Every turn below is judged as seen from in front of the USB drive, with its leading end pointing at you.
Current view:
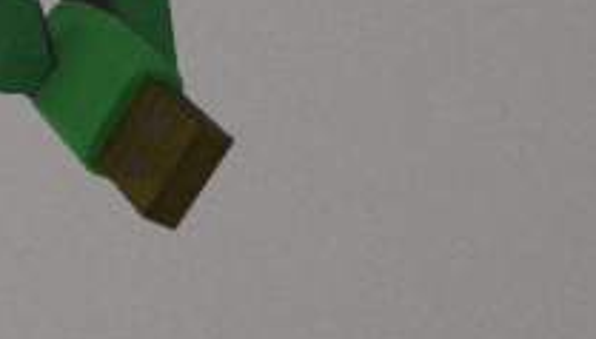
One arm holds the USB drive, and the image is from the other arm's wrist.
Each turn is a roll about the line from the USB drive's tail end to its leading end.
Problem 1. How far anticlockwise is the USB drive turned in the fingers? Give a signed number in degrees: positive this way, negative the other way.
-17
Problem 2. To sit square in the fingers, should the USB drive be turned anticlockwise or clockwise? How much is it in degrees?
Anticlockwise, 17 deg
